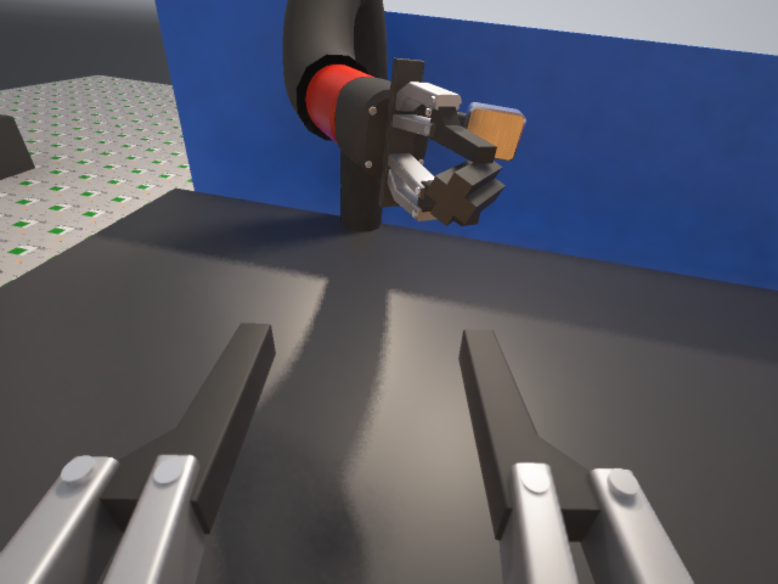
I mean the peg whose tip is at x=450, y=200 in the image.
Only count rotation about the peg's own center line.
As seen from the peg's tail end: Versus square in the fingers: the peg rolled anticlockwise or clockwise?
Anticlockwise
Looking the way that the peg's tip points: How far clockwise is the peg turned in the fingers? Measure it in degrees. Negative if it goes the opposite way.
-19.7
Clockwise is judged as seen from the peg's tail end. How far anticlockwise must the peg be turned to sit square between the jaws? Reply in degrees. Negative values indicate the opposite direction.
-19.7
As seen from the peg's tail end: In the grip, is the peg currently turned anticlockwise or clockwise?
Anticlockwise
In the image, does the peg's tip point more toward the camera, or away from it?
Toward
